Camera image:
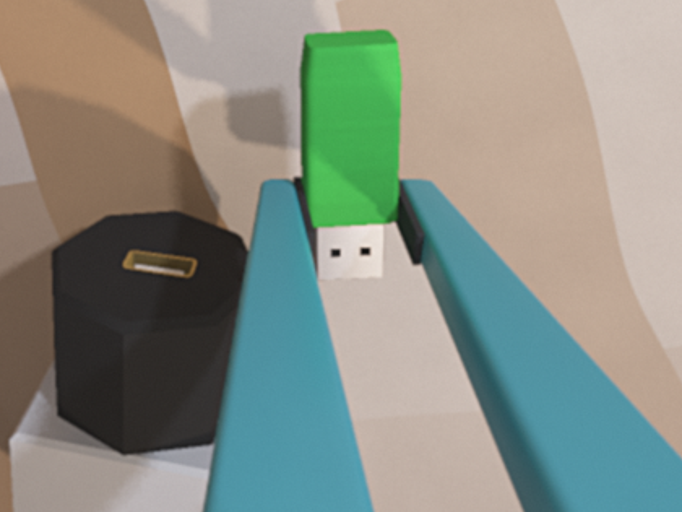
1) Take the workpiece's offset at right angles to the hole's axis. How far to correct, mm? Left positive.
35 mm

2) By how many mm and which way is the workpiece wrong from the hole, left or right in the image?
35 mm right

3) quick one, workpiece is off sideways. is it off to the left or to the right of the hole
to the right

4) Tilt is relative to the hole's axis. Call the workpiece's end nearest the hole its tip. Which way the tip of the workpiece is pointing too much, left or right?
It points too much to the right.

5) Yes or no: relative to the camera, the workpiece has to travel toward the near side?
No

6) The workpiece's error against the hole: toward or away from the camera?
Toward

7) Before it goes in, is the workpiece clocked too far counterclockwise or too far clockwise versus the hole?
counterclockwise

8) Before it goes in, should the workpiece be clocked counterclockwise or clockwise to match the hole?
clockwise

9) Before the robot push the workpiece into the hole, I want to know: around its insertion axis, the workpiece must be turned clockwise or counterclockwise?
Clockwise
